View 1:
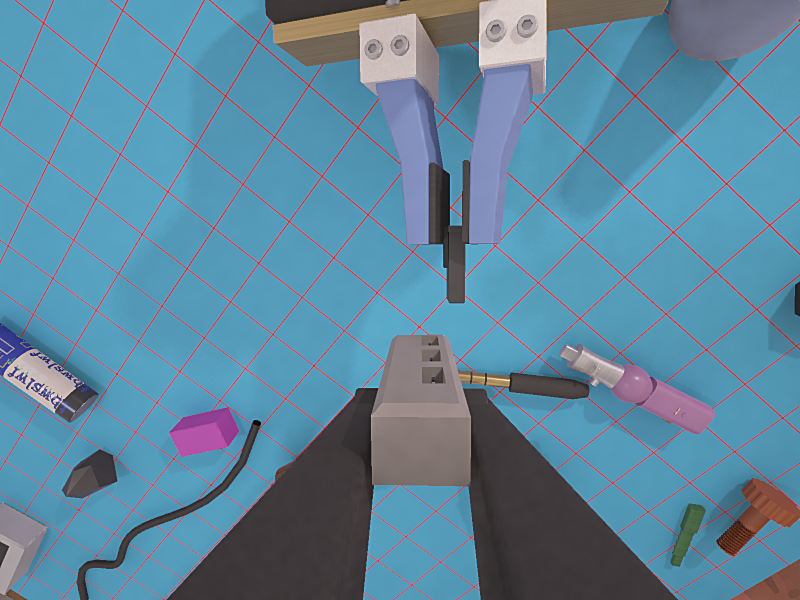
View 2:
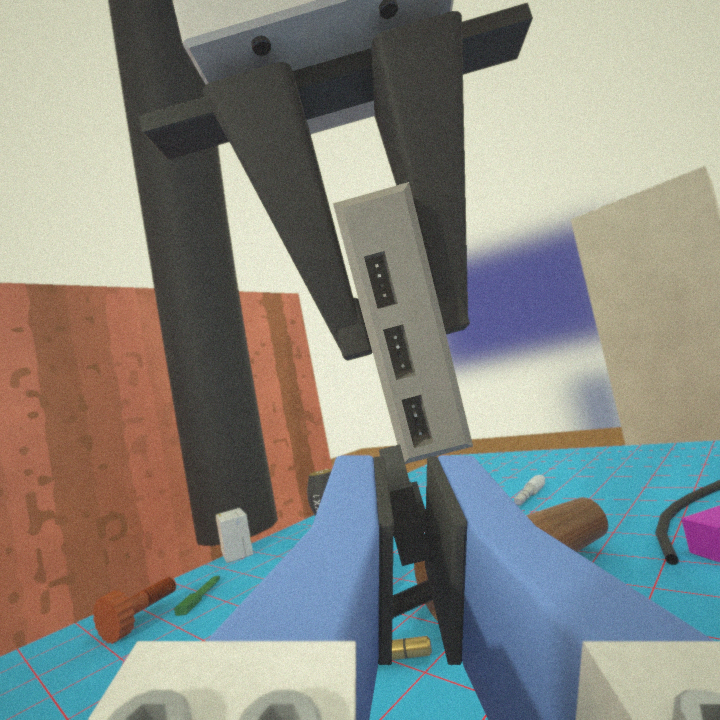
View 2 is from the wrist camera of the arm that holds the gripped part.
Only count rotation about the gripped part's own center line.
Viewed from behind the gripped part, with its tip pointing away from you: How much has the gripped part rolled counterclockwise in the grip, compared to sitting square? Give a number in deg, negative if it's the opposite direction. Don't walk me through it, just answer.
15
